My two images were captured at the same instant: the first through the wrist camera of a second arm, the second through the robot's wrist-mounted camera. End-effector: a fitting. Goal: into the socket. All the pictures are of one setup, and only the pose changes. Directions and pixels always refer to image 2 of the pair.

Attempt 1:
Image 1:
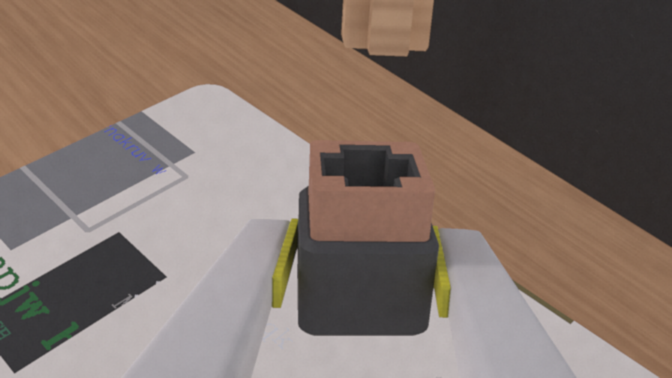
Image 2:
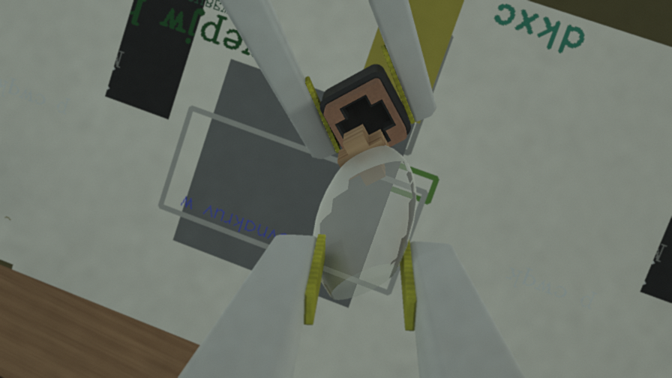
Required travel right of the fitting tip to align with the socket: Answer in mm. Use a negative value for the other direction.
0.2
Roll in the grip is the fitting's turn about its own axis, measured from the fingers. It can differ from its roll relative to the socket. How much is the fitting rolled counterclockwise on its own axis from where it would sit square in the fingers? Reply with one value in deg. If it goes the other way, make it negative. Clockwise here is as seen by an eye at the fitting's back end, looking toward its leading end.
31
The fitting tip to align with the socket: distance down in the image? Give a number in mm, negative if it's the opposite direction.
-1.7
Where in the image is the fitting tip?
(364, 148)

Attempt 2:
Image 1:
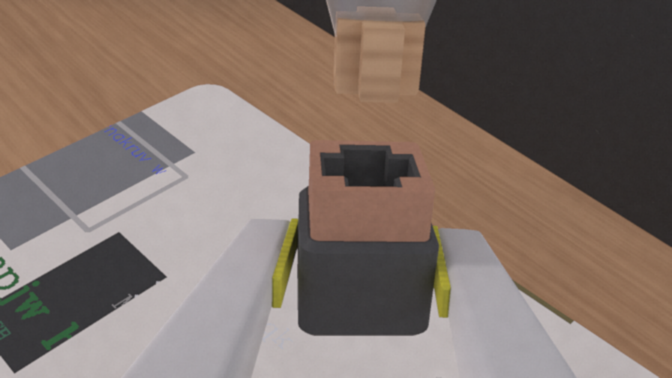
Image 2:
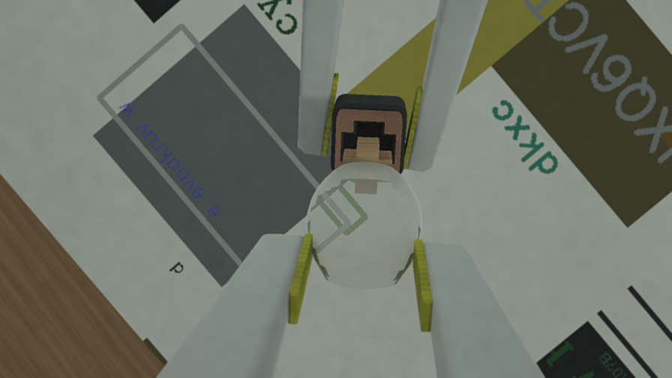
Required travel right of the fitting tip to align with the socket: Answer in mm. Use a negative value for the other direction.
0.0
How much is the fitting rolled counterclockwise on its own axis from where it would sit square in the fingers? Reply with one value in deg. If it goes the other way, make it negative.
0
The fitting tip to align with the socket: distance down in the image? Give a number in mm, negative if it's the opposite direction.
0.0
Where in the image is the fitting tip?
(367, 159)

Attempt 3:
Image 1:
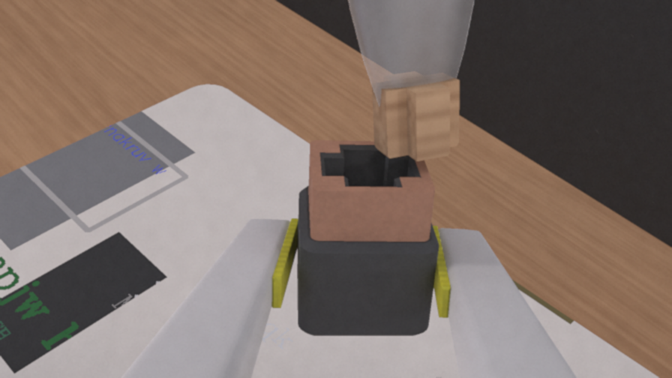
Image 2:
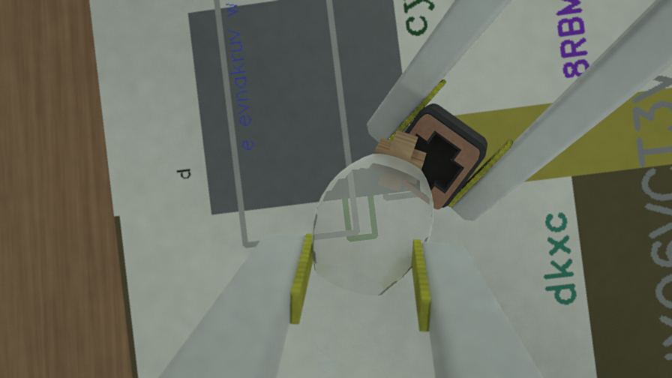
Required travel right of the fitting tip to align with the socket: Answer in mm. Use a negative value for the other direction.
6.9
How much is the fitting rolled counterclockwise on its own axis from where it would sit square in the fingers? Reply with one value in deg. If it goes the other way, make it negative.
-15
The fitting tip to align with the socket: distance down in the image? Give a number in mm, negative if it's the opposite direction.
2.2
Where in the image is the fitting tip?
(400, 154)

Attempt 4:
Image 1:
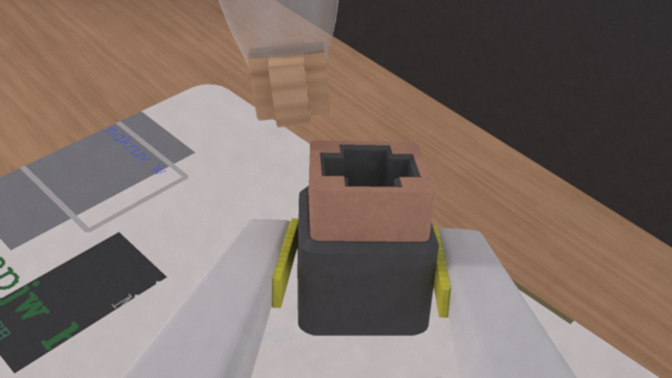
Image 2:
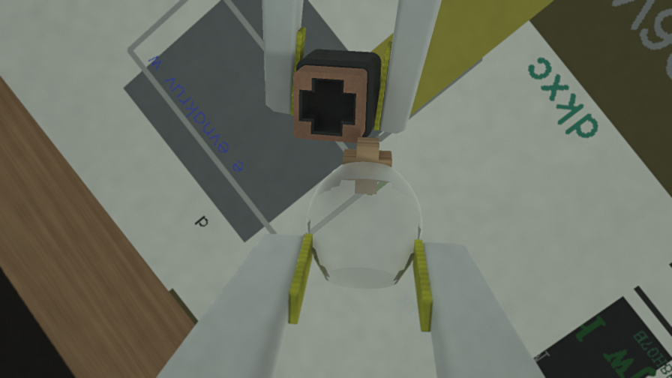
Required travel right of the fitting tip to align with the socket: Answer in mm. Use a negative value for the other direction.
-10.5
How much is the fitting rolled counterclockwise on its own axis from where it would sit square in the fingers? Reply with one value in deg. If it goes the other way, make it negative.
0
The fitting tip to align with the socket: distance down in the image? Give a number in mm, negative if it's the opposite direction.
-11.3
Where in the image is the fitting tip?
(367, 159)

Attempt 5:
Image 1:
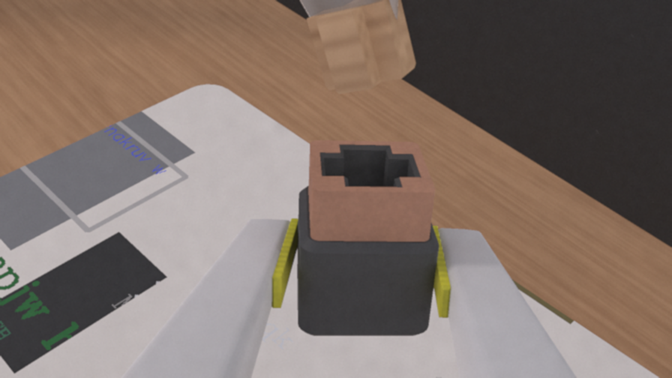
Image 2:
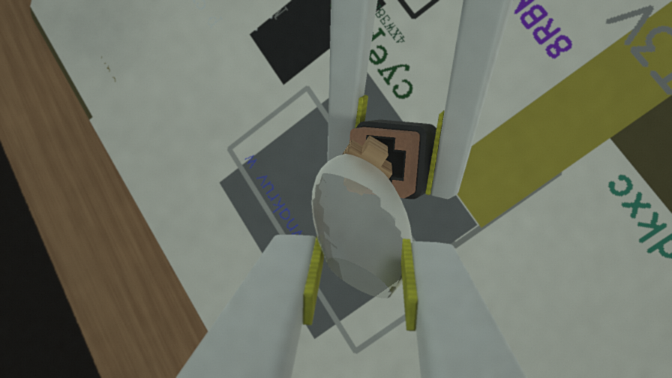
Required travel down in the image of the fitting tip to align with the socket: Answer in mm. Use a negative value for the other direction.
1.7
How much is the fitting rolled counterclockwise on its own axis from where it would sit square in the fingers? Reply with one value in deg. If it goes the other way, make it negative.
-29
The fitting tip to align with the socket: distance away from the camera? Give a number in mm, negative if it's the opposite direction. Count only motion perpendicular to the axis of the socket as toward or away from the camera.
1.5
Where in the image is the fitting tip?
(366, 159)
